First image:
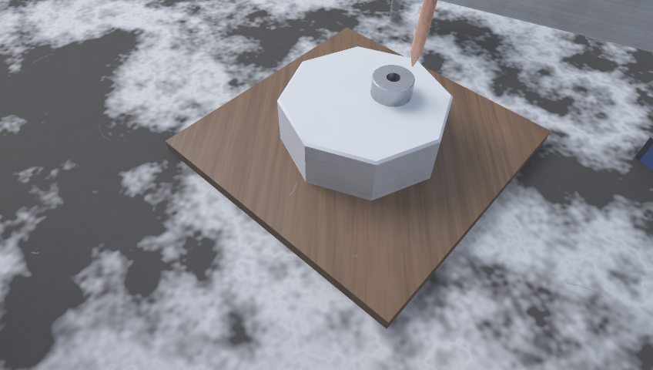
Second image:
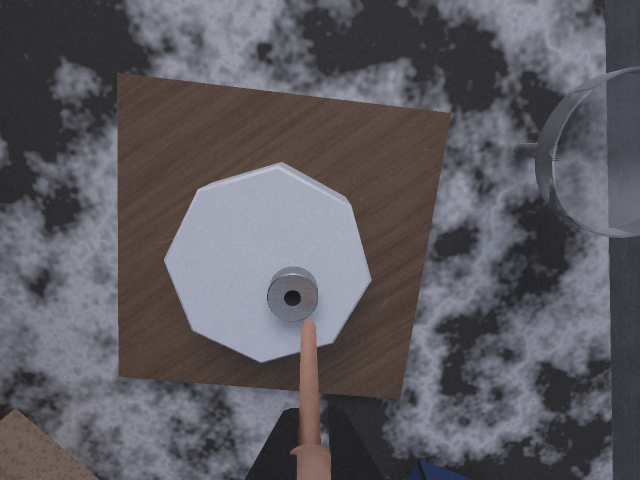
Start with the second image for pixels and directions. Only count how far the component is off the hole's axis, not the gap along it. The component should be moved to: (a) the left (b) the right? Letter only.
a

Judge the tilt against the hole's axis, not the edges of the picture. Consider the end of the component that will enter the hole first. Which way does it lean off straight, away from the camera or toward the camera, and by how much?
Toward the camera, 4°

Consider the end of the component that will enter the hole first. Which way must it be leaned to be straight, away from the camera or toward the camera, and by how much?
Away from the camera, 4°

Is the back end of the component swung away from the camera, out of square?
Yes

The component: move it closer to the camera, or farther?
Closer

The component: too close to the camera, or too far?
Too far
